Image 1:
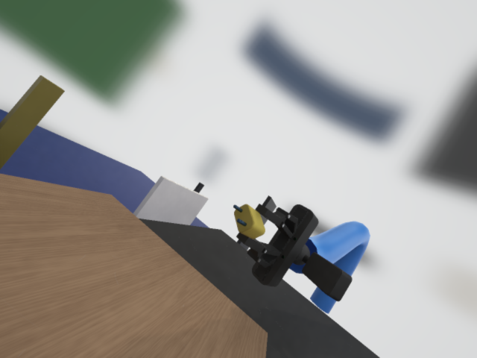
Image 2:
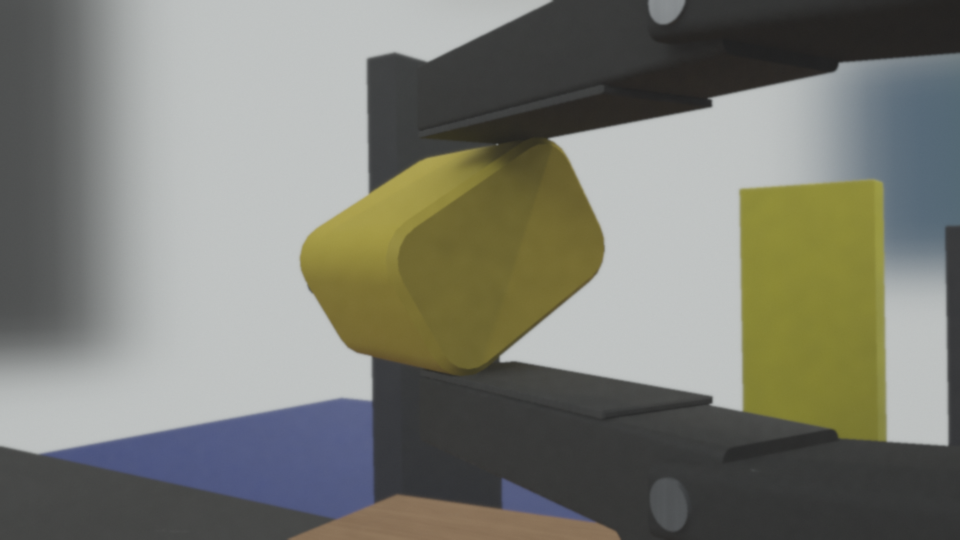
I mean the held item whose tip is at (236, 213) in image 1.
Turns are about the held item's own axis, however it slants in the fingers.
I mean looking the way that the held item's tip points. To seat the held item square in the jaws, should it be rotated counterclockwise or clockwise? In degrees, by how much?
clockwise, 31.6°
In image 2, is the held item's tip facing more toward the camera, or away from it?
away
